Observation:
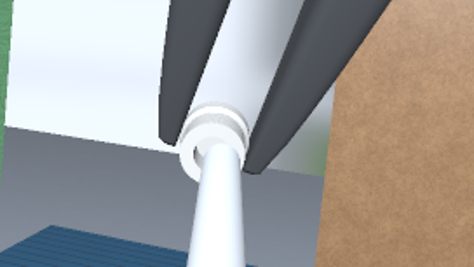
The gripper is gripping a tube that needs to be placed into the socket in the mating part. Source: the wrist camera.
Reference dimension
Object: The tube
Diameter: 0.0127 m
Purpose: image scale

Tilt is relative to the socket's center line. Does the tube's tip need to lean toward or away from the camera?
It needs to lean toward the camera.
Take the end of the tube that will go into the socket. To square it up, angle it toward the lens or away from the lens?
Toward the lens
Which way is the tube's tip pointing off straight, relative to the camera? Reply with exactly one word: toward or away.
away
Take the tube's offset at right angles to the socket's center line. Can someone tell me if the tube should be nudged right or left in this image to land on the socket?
It should be nudged left.
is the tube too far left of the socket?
no
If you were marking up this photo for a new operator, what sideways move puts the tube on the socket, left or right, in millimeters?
Left, 3 mm
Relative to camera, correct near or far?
Near
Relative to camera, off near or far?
Far
